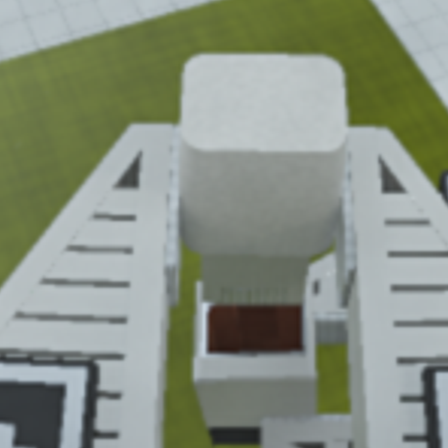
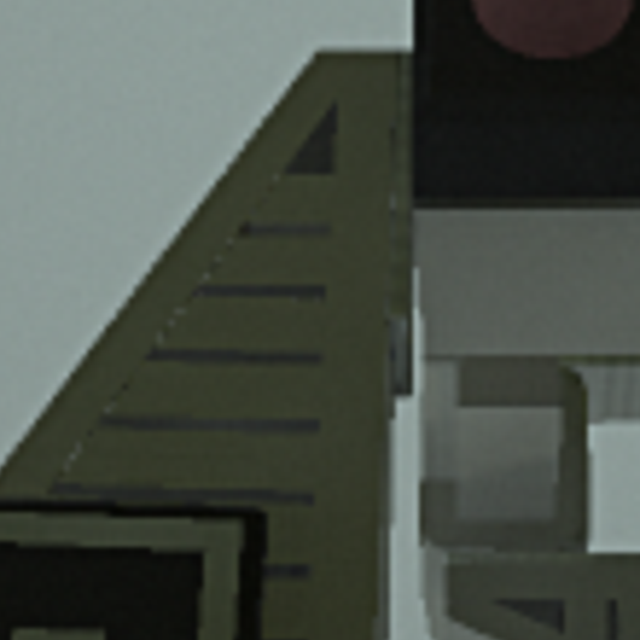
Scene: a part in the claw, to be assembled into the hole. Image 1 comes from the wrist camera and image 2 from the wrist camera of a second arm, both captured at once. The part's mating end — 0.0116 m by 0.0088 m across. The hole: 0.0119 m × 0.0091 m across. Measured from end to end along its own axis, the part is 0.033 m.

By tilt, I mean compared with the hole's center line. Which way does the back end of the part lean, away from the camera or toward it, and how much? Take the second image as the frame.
Toward the camera, 5.6 degrees.
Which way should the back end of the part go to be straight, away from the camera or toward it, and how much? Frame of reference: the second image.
Away from the camera, 5.6 degrees.
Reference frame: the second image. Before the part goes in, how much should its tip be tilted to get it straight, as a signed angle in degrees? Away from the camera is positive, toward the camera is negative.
-5.6°
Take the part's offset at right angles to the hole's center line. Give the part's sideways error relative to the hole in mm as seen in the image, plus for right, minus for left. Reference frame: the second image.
-2 mm
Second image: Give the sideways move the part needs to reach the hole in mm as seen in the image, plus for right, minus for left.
+2 mm
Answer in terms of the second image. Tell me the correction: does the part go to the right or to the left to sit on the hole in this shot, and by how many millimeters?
To the right, 2 millimeters
